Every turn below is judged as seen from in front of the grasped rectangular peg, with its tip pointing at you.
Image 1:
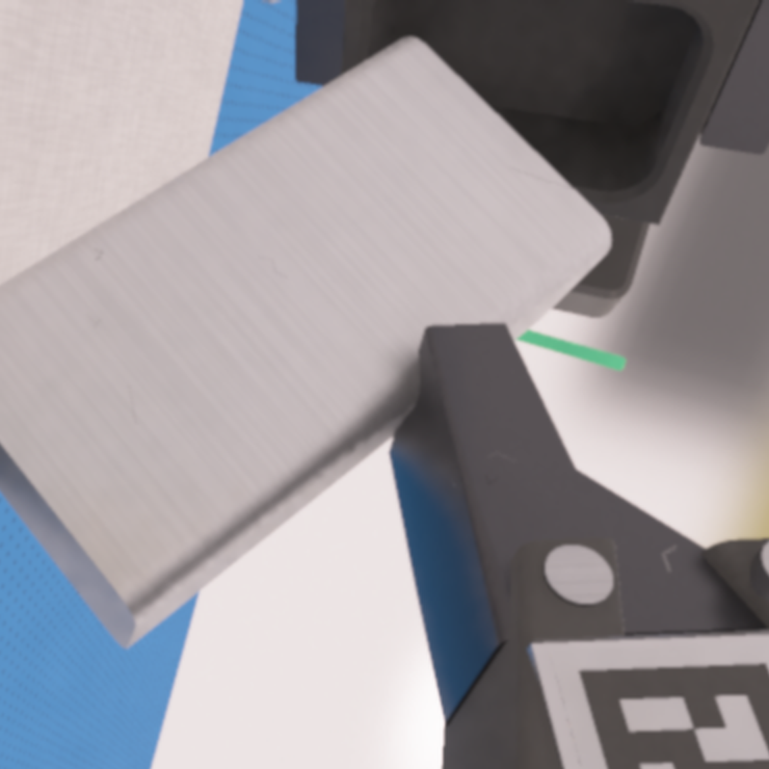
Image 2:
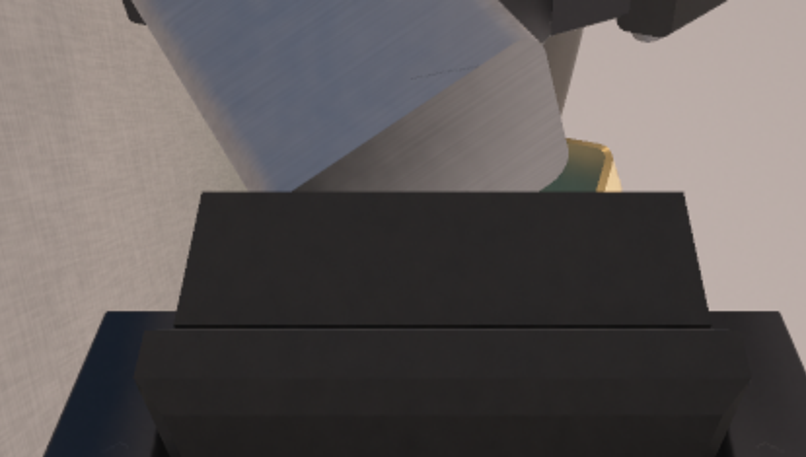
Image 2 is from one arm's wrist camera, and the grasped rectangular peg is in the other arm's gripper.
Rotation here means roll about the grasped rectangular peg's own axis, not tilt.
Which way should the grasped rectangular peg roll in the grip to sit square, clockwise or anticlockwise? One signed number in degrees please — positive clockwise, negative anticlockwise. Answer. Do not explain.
12.1

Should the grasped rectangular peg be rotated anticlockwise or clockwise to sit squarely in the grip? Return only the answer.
Clockwise

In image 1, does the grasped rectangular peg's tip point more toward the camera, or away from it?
Away
